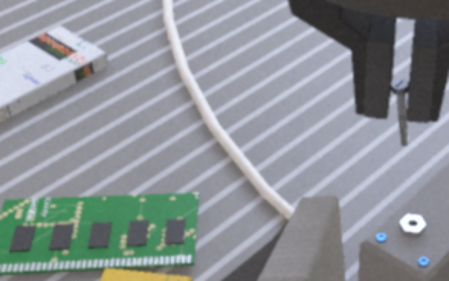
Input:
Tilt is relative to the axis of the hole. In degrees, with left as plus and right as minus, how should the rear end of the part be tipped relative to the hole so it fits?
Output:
-6°
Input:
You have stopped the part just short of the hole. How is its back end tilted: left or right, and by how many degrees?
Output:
Left, 6°
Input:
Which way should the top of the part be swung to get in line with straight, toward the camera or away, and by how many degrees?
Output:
Away from the camera, 6°
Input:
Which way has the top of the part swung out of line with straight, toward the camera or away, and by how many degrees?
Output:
Toward the camera, 6°
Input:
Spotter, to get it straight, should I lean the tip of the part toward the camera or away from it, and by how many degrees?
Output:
Toward the camera, 6°
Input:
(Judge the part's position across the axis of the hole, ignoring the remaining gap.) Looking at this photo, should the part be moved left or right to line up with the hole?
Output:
It should be moved right.
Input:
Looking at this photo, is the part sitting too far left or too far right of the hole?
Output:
It's sitting too far left.
